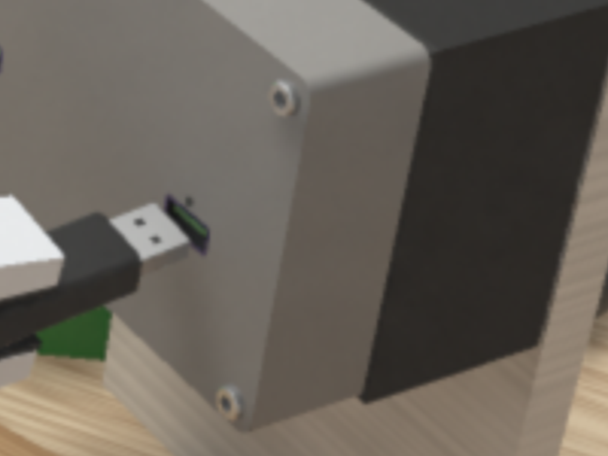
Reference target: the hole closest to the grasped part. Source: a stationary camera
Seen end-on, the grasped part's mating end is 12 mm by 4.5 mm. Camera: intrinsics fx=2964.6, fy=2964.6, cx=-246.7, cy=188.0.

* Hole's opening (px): [186, 224]
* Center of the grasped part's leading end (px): [171, 229]
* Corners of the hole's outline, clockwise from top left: [168, 196], [207, 231], [204, 253], [164, 218]
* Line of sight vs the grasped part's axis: 62°
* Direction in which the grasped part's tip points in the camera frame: [0.87, -0.32, 0.36]
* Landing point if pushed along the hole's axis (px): [185, 225]
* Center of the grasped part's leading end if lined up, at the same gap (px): [172, 229]
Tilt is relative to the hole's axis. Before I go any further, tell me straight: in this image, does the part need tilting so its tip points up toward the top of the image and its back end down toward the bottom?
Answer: No
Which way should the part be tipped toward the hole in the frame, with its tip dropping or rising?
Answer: dropping
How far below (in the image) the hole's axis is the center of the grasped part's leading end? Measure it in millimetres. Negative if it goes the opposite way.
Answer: 0.1
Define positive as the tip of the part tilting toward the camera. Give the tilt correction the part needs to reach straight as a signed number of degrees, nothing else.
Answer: -4
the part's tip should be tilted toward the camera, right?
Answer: no
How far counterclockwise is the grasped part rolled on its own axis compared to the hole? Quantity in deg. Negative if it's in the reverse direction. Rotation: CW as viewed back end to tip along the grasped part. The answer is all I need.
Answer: -7
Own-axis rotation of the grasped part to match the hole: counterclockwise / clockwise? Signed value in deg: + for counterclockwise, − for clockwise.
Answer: 7
